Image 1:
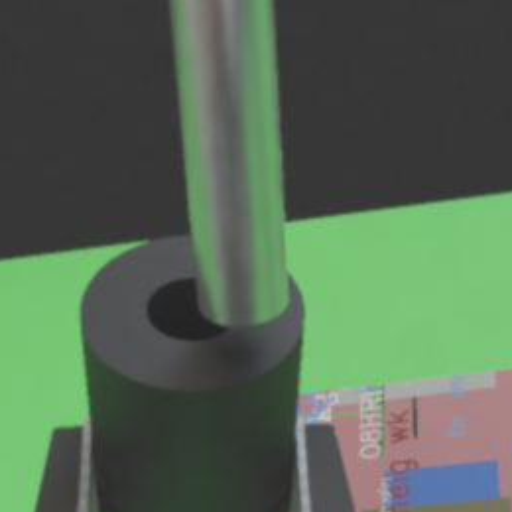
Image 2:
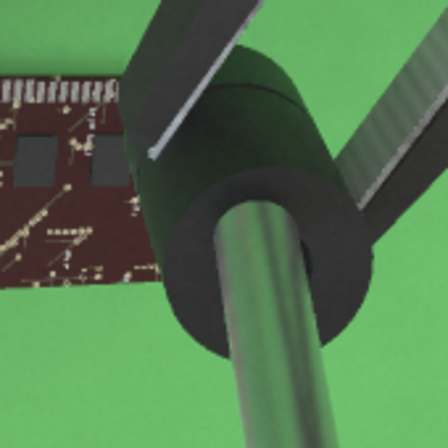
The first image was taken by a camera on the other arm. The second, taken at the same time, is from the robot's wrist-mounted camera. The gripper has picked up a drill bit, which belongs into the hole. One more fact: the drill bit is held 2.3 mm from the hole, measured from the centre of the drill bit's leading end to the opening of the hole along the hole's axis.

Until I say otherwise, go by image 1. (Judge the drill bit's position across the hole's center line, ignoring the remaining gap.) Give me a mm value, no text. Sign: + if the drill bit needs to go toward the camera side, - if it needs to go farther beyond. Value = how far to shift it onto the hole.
-2.5

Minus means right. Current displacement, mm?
-4.0 mm

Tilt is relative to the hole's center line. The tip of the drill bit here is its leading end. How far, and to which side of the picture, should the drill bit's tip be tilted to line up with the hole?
5° to the left

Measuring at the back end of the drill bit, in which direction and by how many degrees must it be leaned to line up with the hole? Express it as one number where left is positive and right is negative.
-5°

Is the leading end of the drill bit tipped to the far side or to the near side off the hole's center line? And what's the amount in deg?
12° to the near side

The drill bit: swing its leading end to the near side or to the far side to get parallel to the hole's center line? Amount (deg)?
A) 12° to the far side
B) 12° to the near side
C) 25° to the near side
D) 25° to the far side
A
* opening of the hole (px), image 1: (192, 308)
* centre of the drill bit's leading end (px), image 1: (243, 309)
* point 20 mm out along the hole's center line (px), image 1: (189, 87)
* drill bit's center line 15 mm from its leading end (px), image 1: (230, 122)
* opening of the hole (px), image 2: (269, 269)
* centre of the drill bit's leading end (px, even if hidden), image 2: (255, 231)
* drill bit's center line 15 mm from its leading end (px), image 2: (276, 353)
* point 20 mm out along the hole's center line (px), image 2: (315, 385)
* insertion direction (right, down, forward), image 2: [-0.21, -0.61, 0.76]
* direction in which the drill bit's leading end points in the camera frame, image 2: [-0.14, -0.76, 0.63]
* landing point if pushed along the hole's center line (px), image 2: (250, 219)
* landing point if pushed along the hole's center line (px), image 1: (243, 332)
